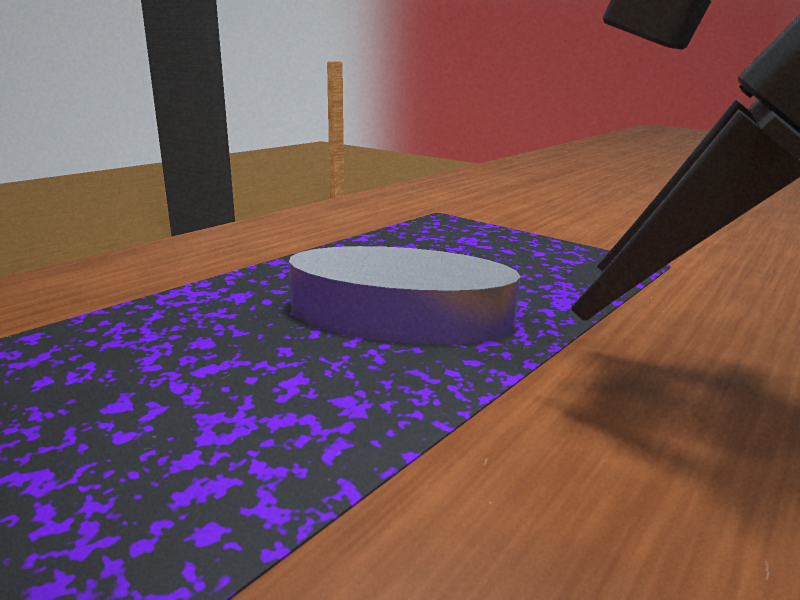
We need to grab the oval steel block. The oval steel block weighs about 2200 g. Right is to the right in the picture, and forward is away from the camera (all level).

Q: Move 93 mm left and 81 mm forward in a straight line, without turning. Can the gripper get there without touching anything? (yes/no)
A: yes
